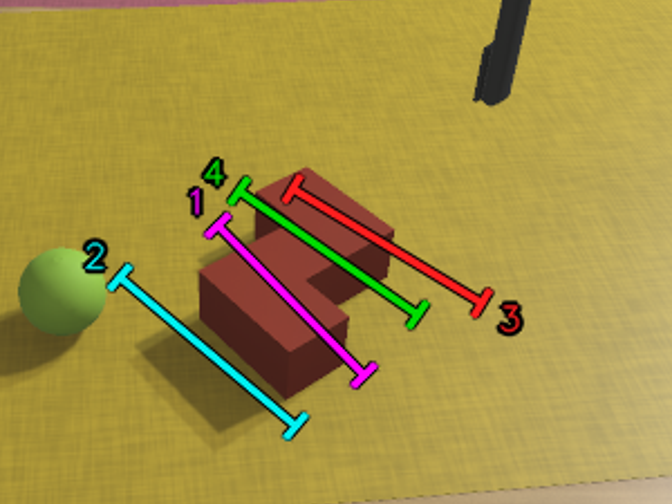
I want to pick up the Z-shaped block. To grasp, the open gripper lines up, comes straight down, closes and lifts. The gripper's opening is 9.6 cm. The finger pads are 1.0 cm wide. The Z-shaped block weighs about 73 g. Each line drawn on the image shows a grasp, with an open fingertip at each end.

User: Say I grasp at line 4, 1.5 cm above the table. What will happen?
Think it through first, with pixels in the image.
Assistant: Open fingertips: (239, 191) and (417, 314)
Way in: clear.
The fingers overlap it by 1.0 cm from their tips.
Width at the pads: 5.2 cm
Once gripped, the pads press on it head-on.
Weight: about 73 g
Center of mass: (297, 273), 2.0 cm horizontally from the middle of where it's gripped
The pads can hold that.
Answer: It's held firmly, and lifts cleanly.
